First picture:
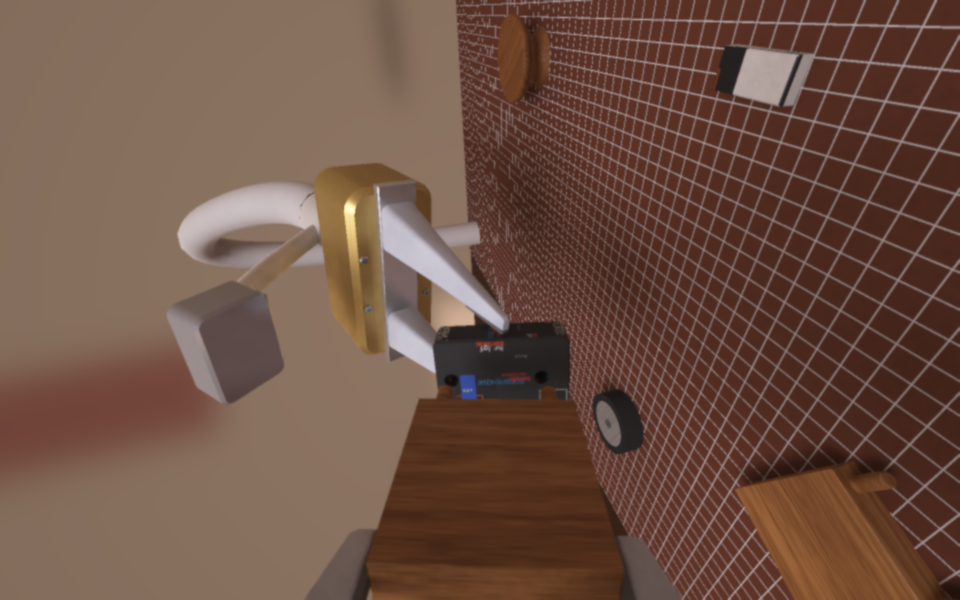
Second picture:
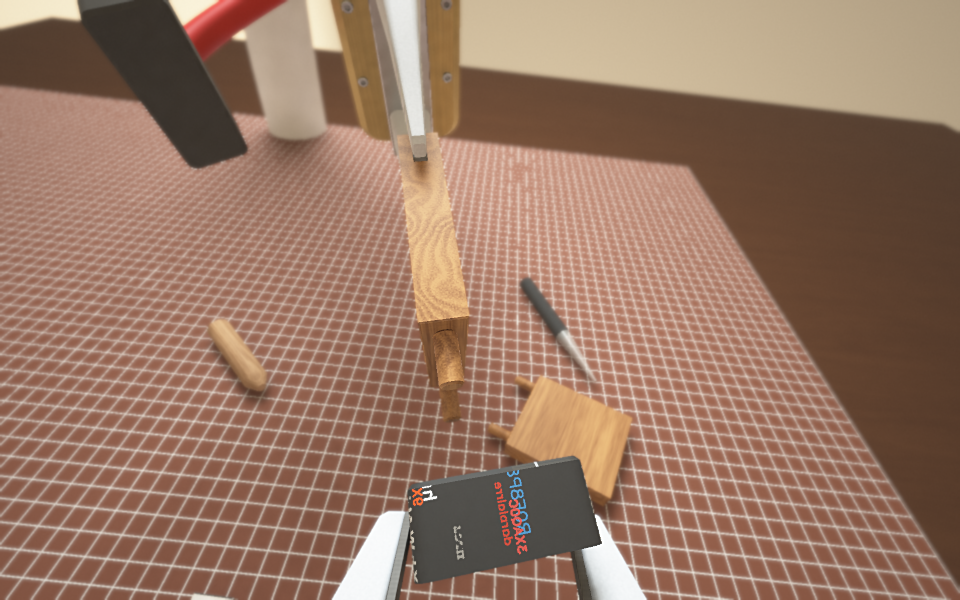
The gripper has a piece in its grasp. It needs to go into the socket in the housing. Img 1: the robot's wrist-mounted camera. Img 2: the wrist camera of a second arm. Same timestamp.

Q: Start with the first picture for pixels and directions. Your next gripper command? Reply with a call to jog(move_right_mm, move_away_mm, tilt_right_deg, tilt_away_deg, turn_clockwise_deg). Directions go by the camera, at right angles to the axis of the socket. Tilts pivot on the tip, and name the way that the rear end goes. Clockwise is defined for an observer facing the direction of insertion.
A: jog(-0.1, 6.6, 0, 0, -3)

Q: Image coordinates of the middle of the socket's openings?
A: [496, 379]

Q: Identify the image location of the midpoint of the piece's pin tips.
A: [496, 391]

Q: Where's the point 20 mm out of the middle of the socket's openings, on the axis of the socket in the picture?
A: [496, 405]

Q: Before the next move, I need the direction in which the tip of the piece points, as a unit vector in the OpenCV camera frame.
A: [0.05, -0.35, 0.93]

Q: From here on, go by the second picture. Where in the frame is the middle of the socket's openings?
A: [487, 478]

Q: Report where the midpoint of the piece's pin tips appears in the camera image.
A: [452, 406]

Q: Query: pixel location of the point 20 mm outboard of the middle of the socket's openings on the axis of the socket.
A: [475, 402]

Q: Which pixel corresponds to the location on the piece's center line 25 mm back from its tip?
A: [441, 326]

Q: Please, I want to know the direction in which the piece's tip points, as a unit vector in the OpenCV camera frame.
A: [0.17, 0.88, -0.45]

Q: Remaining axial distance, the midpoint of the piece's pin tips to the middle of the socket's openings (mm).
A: 20 mm

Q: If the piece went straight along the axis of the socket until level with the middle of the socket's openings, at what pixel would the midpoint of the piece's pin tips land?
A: [462, 482]

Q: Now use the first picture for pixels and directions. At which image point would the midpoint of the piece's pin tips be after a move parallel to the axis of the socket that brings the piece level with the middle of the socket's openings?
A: [496, 366]
